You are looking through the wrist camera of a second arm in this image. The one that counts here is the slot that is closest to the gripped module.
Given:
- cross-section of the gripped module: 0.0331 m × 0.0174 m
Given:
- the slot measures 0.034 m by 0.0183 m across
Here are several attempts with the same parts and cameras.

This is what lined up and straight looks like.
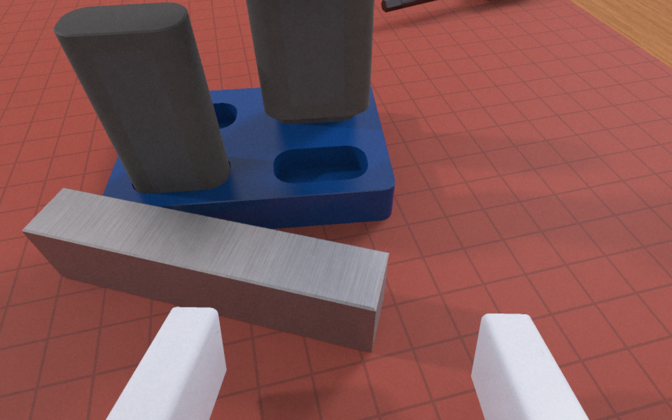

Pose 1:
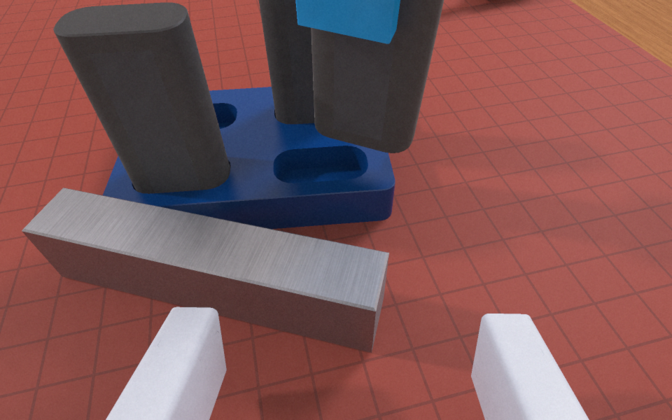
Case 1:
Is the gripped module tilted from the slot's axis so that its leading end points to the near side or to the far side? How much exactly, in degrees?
far side, 6°
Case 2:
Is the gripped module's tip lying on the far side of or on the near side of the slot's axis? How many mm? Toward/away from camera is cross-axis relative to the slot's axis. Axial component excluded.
0.0 mm
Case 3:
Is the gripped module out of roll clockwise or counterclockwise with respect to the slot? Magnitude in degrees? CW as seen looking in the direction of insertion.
clockwise, 24°
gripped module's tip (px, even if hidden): (364, 128)

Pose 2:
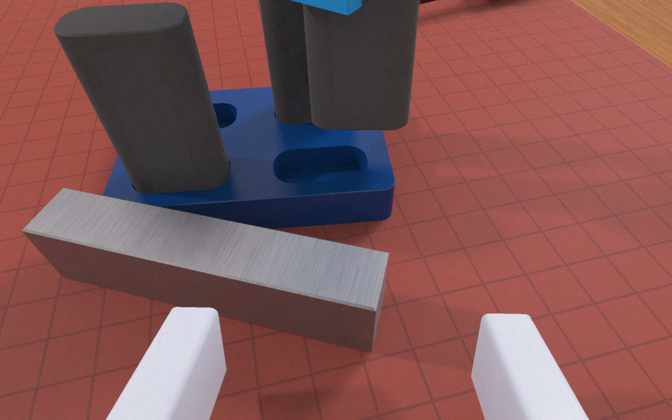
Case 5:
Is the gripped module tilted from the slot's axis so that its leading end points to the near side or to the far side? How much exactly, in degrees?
near side, 6°
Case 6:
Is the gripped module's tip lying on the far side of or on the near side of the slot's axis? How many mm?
far side, 6.7 mm
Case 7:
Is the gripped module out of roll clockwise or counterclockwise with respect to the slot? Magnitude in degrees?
clockwise, 9°
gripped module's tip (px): (360, 117)

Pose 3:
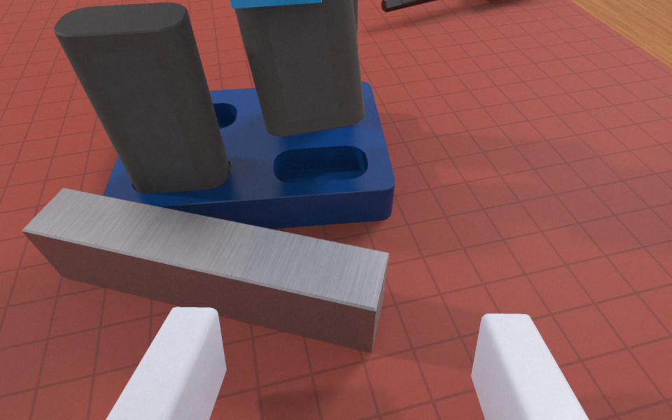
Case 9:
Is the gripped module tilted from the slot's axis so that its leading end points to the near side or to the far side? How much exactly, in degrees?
near side, 10°
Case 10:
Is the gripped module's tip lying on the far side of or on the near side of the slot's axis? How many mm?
far side, 2.8 mm
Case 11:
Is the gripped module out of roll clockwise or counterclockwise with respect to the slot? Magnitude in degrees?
0°
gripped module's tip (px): (315, 120)

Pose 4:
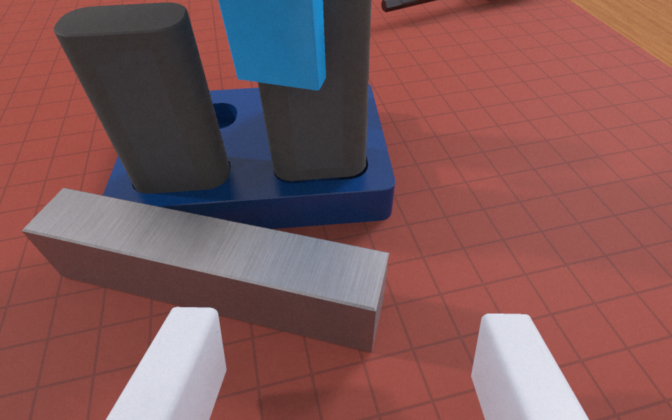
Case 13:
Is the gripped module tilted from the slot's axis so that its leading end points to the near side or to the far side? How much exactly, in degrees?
0°
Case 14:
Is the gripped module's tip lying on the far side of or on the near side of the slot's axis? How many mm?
far side, 0.1 mm
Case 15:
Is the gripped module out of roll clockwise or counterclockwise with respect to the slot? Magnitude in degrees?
0°
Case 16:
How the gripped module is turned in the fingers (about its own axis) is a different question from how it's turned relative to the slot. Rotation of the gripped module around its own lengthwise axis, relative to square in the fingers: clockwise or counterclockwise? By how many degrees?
counterclockwise, 21°
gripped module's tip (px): (319, 162)

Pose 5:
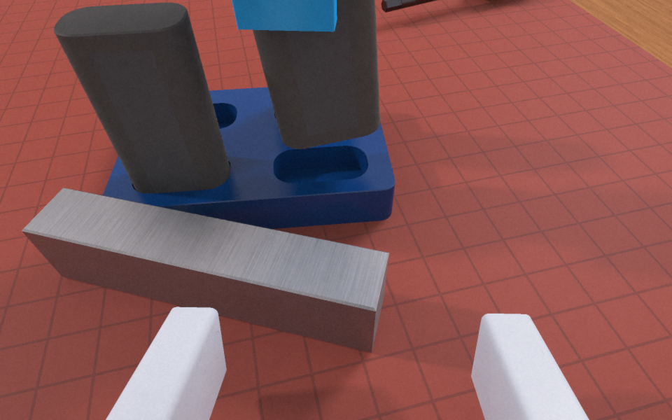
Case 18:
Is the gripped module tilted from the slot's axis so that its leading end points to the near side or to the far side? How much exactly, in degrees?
far side, 1°
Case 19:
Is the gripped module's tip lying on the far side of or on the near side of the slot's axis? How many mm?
far side, 0.3 mm
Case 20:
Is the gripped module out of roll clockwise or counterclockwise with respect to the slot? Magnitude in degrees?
counterclockwise, 5°
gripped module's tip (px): (330, 126)

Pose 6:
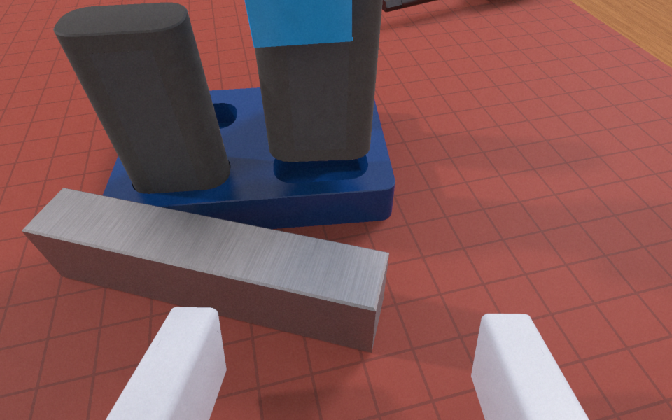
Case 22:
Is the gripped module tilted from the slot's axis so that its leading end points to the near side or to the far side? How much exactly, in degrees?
far side, 1°
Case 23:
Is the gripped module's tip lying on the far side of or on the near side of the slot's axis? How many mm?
near side, 5.1 mm
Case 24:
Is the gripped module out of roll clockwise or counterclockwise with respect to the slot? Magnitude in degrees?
clockwise, 1°
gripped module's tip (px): (319, 143)

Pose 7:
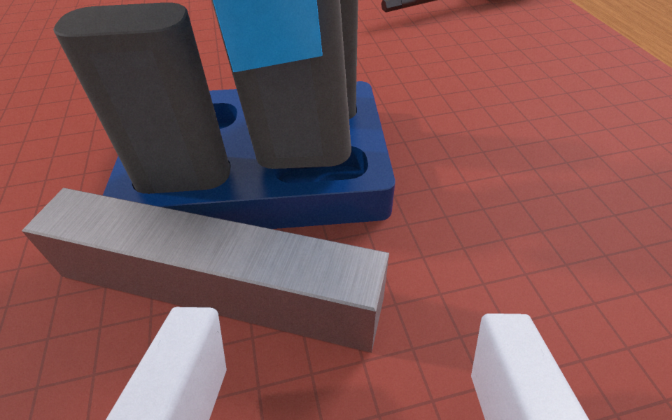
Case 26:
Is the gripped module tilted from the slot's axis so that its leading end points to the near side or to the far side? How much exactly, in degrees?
near side, 2°
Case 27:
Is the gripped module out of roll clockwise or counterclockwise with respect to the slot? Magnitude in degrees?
clockwise, 7°
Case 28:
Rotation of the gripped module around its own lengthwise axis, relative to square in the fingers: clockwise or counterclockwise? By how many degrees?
clockwise, 15°
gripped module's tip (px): (303, 152)
